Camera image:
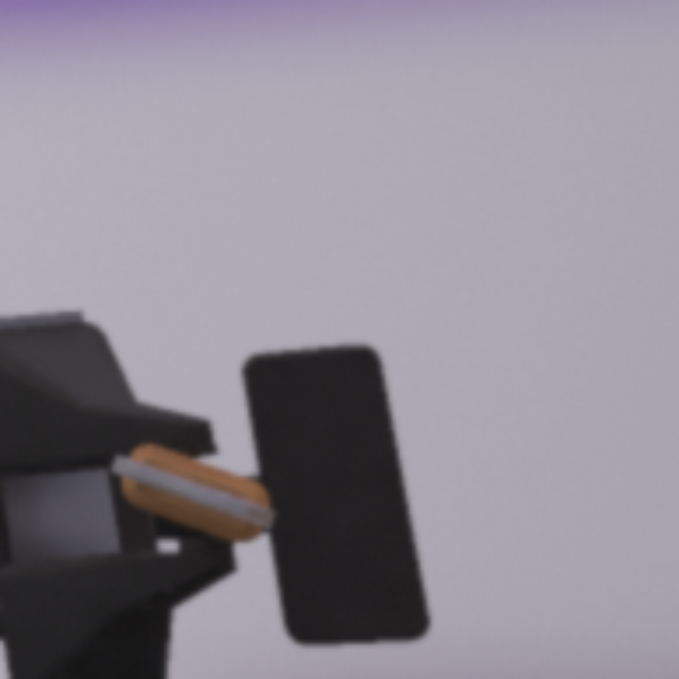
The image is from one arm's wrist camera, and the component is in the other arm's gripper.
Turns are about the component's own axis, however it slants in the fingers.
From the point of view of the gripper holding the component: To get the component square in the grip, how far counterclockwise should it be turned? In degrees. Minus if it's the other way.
-26
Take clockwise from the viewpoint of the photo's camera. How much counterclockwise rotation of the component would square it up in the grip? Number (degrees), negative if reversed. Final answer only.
+26
